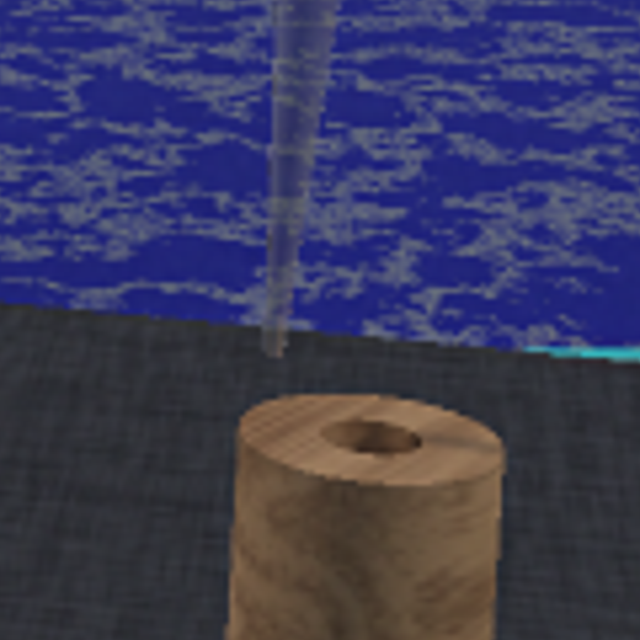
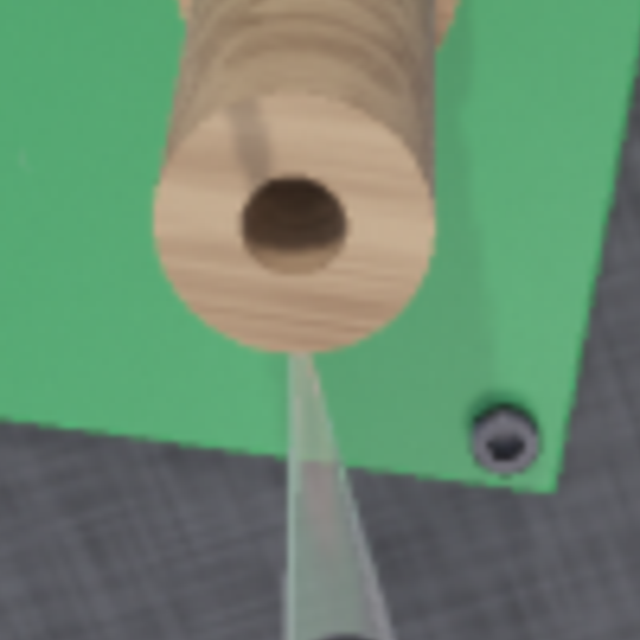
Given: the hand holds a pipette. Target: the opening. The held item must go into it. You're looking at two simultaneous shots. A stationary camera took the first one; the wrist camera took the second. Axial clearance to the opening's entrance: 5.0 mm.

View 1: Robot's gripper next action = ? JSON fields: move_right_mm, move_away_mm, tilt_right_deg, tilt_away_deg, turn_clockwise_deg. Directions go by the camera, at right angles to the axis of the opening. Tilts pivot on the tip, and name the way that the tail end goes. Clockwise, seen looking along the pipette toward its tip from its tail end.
{"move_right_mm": 7.6, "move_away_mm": -2.0, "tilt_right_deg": -2, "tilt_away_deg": 6, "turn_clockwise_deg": 0}

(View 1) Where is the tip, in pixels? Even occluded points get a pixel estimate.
(273, 354)

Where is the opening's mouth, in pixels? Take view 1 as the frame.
(370, 437)

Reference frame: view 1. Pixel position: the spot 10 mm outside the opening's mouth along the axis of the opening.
(378, 307)

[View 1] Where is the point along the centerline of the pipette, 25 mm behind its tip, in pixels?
(303, 40)

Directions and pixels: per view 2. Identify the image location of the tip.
(301, 359)

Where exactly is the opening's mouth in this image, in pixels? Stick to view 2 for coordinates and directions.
(294, 226)

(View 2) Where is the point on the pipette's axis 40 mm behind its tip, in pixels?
(335, 613)

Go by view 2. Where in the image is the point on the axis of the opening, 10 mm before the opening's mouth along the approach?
(288, 287)

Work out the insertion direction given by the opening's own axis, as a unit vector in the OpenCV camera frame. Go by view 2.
[0.00, -0.56, 0.83]

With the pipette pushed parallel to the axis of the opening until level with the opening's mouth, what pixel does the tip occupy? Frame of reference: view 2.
(304, 328)

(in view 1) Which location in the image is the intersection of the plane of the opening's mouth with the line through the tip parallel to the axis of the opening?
(269, 418)

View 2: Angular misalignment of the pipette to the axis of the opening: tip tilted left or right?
Left

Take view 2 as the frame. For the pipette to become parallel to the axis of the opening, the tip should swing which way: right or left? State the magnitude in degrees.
Right, 5°

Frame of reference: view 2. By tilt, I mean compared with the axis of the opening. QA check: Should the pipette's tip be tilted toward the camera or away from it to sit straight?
The tip should be tilted 5° toward the camera.

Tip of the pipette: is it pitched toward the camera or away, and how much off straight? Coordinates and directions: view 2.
Away, 5°
